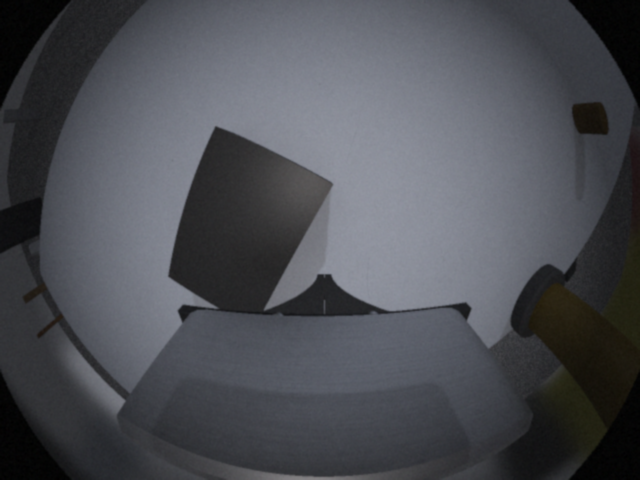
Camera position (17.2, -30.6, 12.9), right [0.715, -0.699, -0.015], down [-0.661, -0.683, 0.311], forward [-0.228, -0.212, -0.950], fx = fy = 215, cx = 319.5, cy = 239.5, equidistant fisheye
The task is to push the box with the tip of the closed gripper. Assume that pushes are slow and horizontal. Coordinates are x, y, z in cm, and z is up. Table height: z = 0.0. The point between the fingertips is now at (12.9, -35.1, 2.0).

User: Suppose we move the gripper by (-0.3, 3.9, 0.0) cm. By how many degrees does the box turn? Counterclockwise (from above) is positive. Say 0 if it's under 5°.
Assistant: 12

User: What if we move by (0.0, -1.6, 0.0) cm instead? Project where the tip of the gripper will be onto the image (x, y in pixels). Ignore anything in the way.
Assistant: (342, 299)

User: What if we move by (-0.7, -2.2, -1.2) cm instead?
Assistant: (340, 300)

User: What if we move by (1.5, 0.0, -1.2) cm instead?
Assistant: (342, 259)
